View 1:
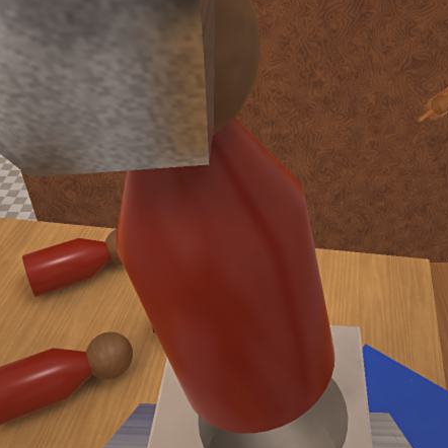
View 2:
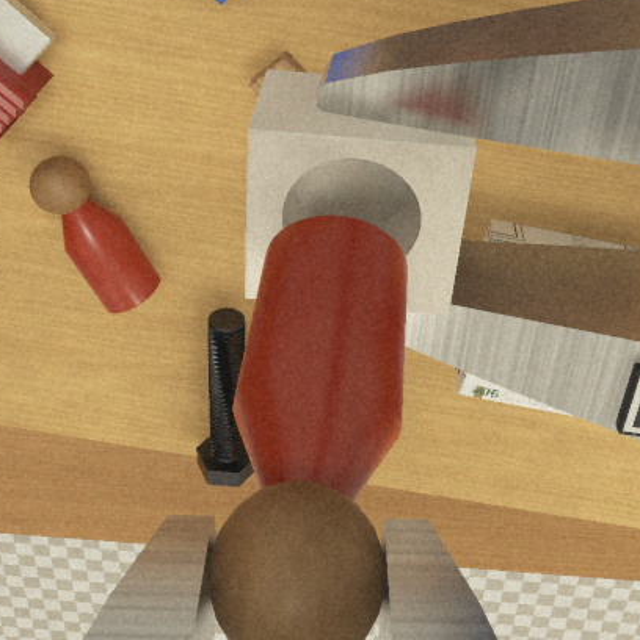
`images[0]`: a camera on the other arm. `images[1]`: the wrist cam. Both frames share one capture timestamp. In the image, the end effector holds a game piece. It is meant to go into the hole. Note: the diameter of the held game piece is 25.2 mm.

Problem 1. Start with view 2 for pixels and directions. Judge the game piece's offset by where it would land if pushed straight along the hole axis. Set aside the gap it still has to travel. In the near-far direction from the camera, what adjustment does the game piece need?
Move it nearer the camera.
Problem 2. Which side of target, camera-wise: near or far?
Far.
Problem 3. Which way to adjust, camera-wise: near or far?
Near.
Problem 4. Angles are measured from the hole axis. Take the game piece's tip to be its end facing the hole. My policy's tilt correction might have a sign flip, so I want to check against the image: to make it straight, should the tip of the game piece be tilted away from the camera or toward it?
The tip should be tilted away from the camera.
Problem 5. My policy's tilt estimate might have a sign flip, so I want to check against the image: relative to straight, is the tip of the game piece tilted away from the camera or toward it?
The tip is tilted toward the camera.
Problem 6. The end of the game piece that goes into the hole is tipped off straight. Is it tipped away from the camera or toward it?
toward
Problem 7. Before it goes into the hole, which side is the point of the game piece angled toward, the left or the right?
It's angled toward the right.
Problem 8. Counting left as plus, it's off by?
2.1 mm
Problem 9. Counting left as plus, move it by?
-2.1 mm
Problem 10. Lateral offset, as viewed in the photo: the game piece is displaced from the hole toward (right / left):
Left
